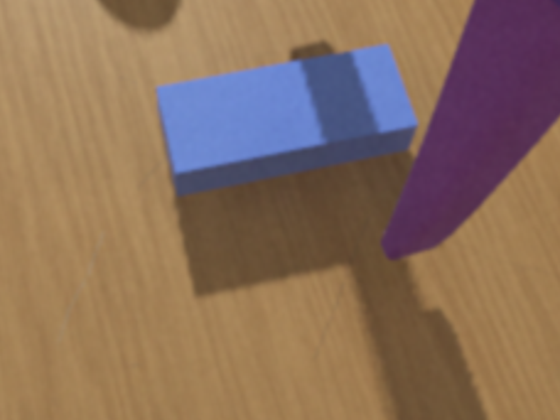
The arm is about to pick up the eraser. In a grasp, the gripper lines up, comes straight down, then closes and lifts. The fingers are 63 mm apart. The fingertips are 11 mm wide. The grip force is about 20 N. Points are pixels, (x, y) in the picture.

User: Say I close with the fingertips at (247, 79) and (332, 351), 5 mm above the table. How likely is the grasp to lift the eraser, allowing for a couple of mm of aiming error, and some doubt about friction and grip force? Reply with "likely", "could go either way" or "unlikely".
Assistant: could go either way
